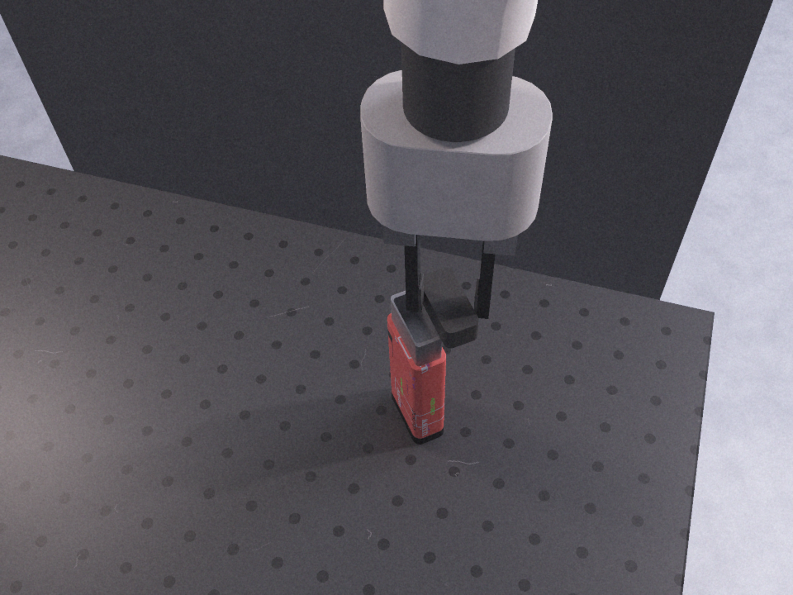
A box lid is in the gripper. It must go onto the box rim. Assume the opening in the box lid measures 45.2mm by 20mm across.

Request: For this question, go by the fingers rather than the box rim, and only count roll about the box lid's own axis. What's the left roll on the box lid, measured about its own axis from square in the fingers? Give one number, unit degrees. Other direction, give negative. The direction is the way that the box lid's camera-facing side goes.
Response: -30
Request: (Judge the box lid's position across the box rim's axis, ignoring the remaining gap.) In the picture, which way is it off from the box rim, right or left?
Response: right
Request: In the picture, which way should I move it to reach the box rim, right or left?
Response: left
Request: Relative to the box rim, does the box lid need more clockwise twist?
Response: No.
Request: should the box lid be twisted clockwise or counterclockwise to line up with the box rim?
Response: counterclockwise
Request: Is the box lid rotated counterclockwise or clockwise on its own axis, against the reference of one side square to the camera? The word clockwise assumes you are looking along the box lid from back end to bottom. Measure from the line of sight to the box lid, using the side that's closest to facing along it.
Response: counterclockwise
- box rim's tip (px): (415, 316)
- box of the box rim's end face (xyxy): [389, 287, 443, 348]
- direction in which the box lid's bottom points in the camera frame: [0.03, 0.58, 0.81]
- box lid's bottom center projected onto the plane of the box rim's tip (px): (447, 316)
